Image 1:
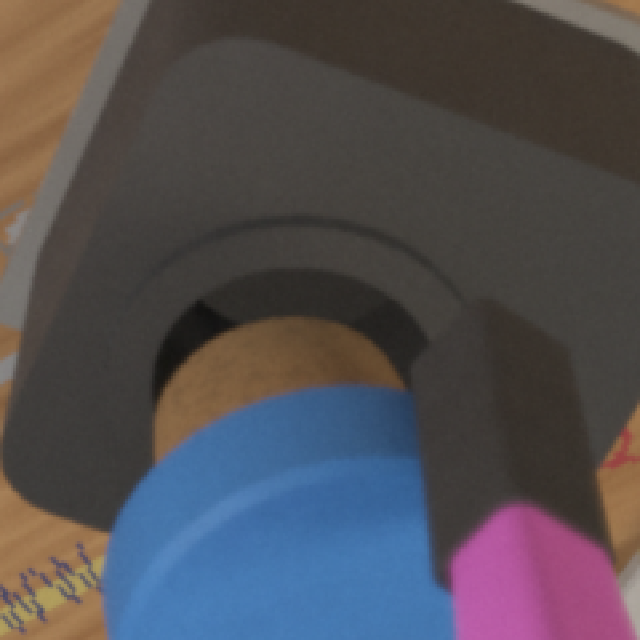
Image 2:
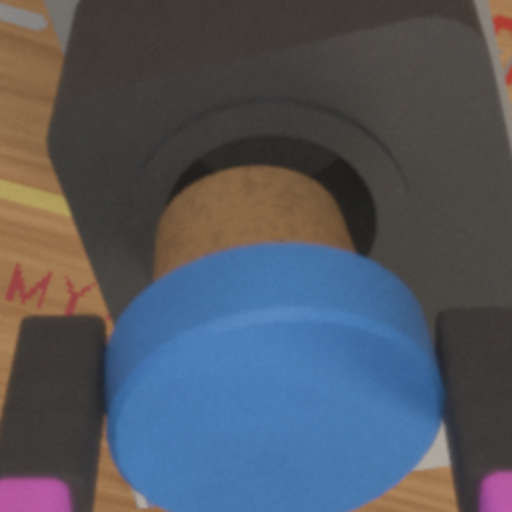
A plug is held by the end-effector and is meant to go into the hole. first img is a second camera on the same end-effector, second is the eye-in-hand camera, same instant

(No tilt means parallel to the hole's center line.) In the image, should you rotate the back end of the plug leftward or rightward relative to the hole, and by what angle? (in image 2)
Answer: Leftward, 5.6°
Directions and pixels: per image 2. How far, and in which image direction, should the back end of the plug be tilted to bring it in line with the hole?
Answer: 5.6° to the left
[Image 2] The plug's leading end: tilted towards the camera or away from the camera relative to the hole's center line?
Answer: towards
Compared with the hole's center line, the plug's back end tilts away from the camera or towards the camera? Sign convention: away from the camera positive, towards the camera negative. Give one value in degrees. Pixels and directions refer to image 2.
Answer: 8.8
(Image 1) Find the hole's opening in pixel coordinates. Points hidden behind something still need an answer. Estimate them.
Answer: (295, 389)
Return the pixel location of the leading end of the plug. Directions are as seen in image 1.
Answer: (279, 422)
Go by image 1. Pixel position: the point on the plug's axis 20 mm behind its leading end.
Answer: (319, 559)
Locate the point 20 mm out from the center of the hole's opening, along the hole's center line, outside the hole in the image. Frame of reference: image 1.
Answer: (297, 522)
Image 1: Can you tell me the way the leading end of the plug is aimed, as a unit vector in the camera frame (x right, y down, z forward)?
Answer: [-0.17, -0.45, 0.88]
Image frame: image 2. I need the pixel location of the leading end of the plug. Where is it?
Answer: (249, 236)
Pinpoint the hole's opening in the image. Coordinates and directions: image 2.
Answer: (270, 225)
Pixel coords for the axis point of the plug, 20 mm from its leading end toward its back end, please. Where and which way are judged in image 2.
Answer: (266, 353)
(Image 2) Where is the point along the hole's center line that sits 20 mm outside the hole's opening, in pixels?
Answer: (272, 322)
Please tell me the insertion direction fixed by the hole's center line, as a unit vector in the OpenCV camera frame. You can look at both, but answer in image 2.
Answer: [0.01, -0.45, 0.89]
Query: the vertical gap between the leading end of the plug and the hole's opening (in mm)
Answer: 2.4
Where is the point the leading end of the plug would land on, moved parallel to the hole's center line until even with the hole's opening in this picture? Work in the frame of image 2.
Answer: (249, 225)
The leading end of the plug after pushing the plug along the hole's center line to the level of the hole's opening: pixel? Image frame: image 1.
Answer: (279, 407)
